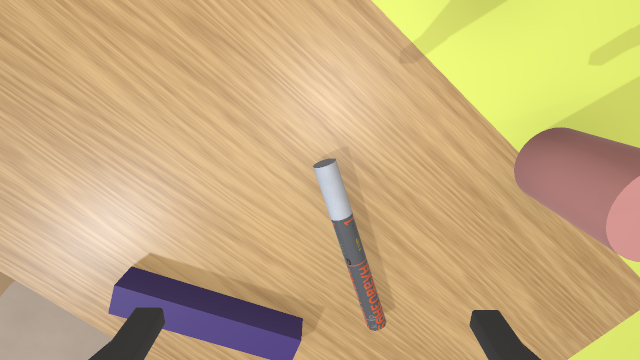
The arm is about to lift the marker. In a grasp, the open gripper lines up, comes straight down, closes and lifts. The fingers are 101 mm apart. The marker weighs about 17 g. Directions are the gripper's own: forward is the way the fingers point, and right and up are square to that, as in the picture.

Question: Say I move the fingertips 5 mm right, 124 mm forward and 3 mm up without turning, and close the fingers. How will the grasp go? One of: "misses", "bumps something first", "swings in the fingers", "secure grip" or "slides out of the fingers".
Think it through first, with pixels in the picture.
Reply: Open fingertips: (250, 180) and (402, 182)
Their height above the table: 14 mm
Way in: clear.
The fingers overlap it by 2 mm from their tips.
They meet a corner or a slope.
That's too steep for friction to hold.
Answer: slides out of the fingers

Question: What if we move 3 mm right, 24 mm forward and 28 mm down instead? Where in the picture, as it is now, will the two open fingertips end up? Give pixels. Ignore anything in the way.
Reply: (206, 329) and (444, 330)

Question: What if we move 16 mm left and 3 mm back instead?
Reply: (111, 320) and (423, 323)

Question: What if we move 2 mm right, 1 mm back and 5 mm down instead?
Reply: (172, 328) and (475, 330)

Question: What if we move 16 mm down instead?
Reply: (170, 352) and (463, 354)

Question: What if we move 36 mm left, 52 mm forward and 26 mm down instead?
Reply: (144, 284) and (348, 286)

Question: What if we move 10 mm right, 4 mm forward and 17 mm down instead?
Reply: (202, 347) and (485, 349)
